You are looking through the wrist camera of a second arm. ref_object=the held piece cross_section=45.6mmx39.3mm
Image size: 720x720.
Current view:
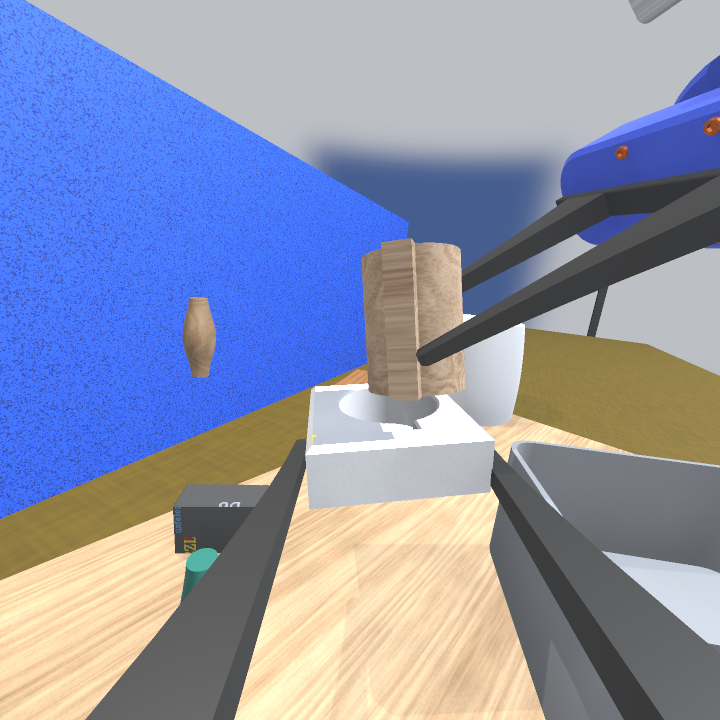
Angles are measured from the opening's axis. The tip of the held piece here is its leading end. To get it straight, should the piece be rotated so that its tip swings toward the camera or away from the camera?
Away from the camera
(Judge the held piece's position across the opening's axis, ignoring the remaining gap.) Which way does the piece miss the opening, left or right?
right
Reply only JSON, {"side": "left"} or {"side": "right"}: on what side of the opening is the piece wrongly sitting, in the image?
{"side": "right"}
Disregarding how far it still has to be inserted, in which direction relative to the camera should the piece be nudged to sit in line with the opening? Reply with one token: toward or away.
toward
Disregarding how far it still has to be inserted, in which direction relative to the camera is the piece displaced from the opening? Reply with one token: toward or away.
away
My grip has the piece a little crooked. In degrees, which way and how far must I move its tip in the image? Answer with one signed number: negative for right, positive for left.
3°
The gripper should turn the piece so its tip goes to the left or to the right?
So the tip goes to the left.
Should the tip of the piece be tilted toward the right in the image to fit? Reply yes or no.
no
